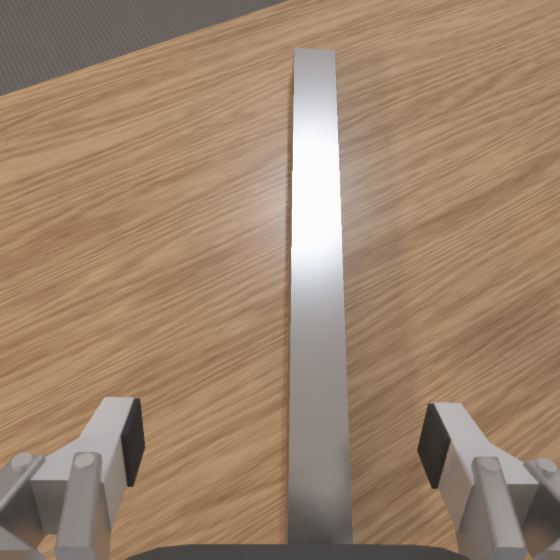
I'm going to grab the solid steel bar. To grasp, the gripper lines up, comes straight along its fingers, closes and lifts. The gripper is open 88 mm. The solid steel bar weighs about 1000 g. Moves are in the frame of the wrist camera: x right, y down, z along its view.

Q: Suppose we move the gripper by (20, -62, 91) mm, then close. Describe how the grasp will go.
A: It's held firmly, and lifts cleanly.
